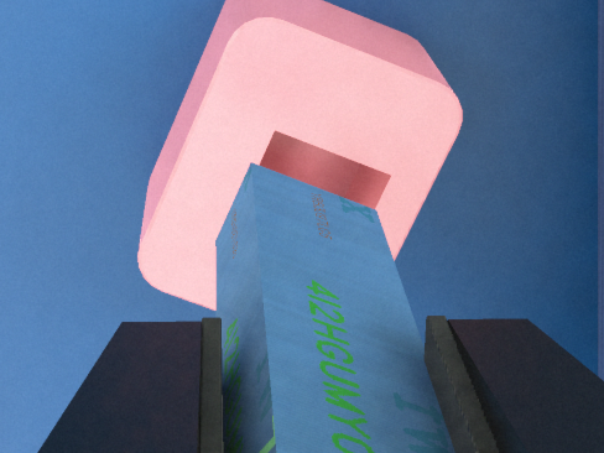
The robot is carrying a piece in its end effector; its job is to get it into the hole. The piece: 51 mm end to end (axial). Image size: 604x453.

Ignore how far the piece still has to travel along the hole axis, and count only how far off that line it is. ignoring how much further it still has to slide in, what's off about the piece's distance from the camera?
it's too close
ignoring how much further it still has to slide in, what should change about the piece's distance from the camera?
make it farther
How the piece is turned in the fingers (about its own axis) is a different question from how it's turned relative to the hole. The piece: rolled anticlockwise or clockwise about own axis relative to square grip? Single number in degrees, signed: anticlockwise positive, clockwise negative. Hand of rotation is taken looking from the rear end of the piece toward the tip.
-22.7
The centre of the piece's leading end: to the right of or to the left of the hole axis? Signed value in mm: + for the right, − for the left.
-2.7
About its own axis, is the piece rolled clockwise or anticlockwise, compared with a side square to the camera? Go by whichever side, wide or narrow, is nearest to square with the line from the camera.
clockwise
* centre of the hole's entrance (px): [315, 191]
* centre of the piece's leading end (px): [295, 225]
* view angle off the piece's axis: 26.8°
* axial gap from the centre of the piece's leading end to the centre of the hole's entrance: 21.1 mm
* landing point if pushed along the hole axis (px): [281, 141]
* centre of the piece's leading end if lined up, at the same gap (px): [335, 284]
